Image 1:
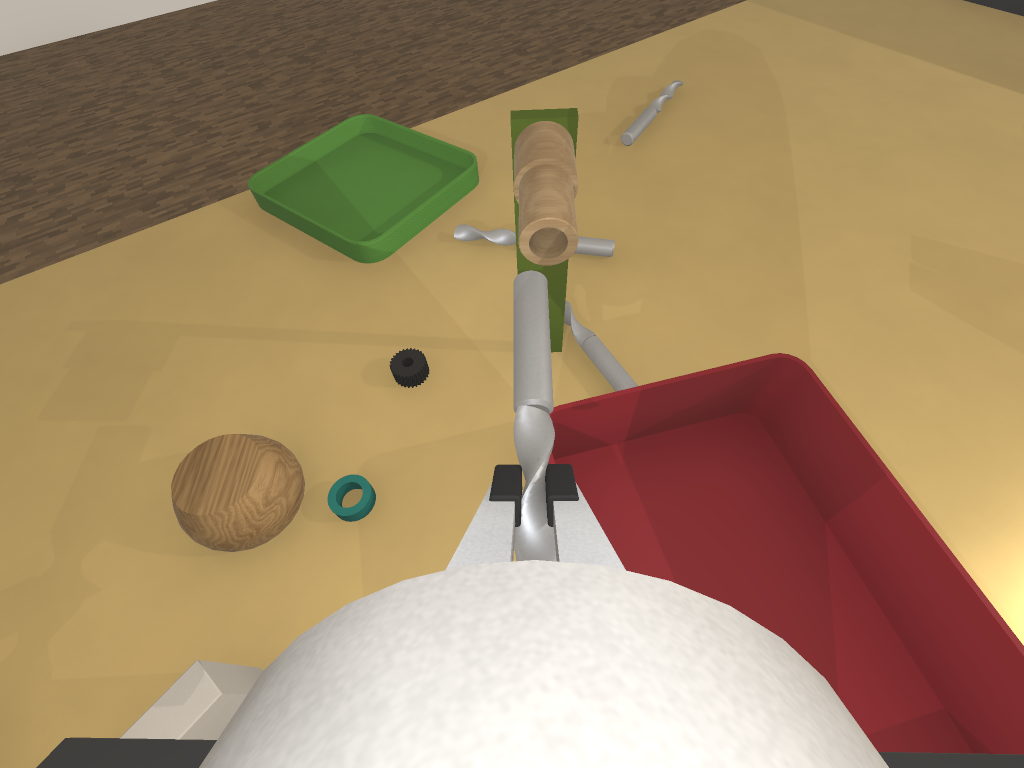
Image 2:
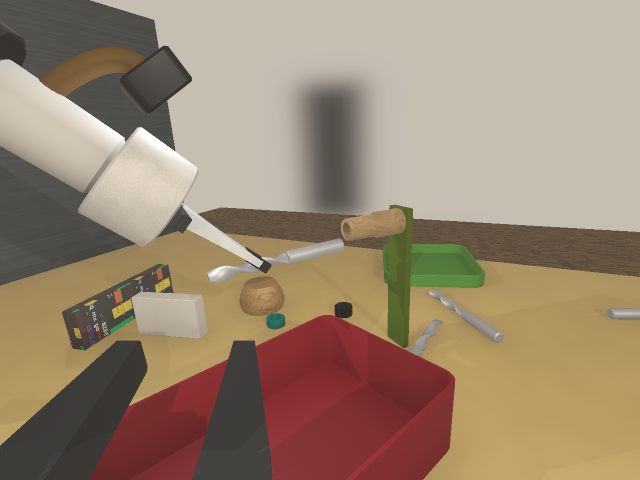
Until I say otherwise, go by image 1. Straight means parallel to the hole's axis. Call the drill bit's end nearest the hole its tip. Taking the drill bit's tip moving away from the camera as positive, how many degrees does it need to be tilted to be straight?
2.4°
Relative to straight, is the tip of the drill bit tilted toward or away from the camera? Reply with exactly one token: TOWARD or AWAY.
TOWARD
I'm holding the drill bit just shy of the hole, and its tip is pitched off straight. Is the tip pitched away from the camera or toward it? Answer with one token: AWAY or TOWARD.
TOWARD
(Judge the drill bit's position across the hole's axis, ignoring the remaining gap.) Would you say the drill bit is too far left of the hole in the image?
Yes
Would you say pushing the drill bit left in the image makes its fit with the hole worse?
Yes
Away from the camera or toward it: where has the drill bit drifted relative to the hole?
Away from it
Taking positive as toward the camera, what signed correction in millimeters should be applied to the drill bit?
+15.0 mm
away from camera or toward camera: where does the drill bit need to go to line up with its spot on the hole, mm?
toward camera, 15.0 mm
